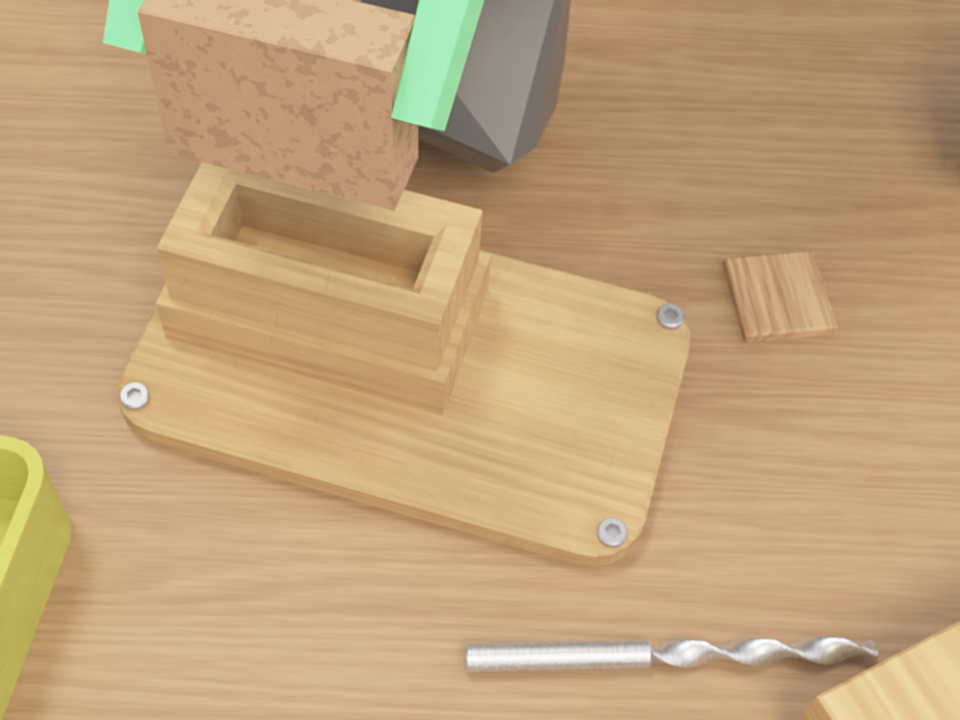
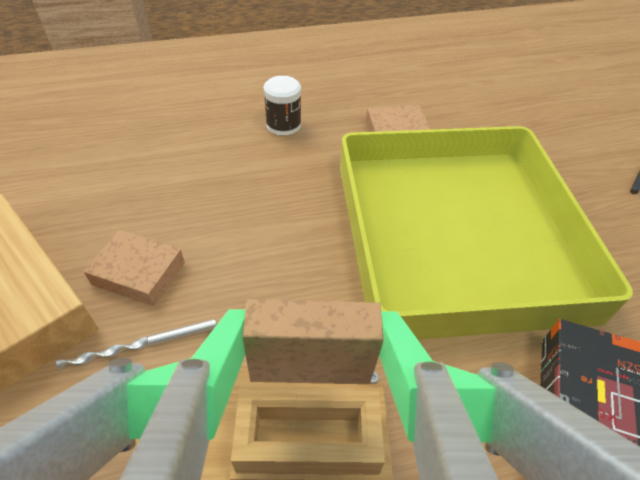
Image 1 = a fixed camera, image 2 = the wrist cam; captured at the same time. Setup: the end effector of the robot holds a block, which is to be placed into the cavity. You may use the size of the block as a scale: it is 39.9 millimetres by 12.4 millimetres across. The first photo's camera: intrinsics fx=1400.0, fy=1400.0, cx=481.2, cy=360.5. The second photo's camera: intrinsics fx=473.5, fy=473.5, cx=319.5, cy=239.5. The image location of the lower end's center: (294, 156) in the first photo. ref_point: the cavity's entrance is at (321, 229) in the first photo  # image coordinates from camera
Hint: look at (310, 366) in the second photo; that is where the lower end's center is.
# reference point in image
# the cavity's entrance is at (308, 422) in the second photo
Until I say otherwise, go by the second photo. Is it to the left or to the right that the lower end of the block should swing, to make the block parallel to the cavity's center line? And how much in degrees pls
right, 1°

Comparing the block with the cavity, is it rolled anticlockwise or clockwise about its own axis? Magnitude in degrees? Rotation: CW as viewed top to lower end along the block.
0°

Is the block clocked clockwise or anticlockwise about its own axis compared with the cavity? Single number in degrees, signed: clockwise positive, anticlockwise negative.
0

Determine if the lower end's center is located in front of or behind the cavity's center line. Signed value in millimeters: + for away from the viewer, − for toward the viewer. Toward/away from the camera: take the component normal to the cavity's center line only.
8.3

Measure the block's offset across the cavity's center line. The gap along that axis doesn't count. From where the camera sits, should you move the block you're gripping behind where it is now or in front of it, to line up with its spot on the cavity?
In front
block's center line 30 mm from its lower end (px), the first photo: (278, 23)
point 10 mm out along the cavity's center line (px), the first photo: (319, 196)
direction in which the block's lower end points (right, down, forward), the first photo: [-0.03, 0.55, 0.83]
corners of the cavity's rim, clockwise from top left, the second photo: (256, 404), (361, 406), (363, 440), (253, 439)
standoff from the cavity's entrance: 30.3 mm
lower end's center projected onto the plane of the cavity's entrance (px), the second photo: (309, 400)
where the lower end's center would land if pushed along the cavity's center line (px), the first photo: (305, 262)

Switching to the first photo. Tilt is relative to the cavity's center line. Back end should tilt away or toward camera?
toward
